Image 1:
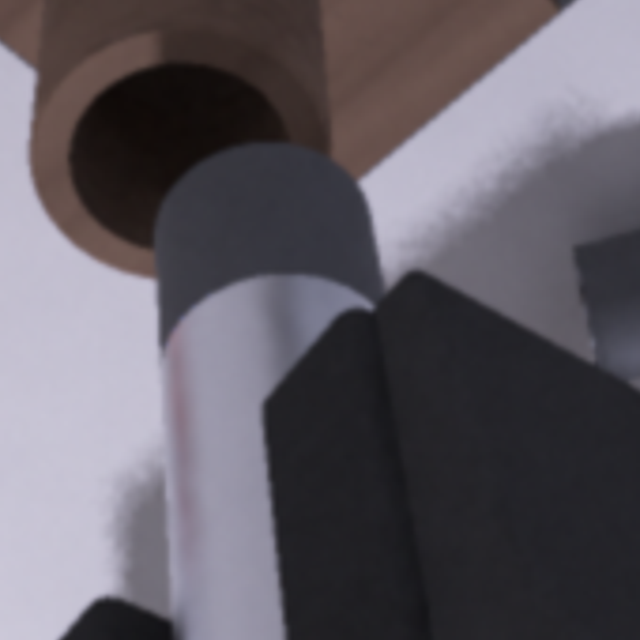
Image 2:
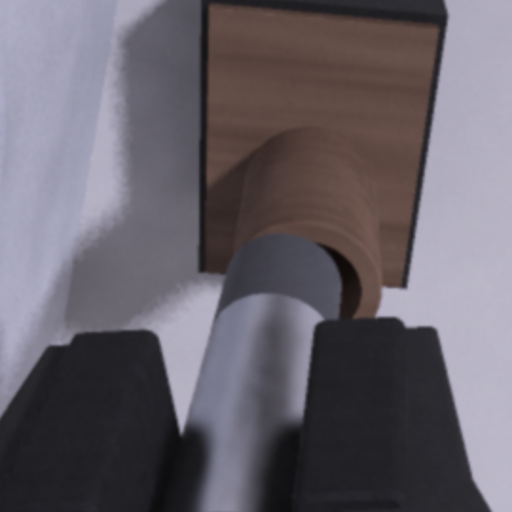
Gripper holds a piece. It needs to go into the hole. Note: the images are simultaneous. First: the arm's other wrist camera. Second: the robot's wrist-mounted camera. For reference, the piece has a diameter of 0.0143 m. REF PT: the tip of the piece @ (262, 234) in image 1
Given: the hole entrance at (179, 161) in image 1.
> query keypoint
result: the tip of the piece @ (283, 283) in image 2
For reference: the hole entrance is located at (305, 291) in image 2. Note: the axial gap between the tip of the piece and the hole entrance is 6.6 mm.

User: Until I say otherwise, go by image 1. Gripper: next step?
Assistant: Tilt the piece's back end 2° to the left, pivoting on its leading end. Move the piece 0.0054 m to the left and 0.0015 m toward the viewer. Then slide it straight in.
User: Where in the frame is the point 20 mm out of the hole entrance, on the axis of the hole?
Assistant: (177, 346)
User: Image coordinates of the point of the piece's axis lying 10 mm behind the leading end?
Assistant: (273, 326)
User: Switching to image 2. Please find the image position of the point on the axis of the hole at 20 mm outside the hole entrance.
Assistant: (300, 381)
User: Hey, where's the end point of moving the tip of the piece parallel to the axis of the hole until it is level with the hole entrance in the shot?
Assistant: (285, 257)
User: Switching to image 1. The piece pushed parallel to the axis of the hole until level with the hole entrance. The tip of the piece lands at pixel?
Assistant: (260, 178)
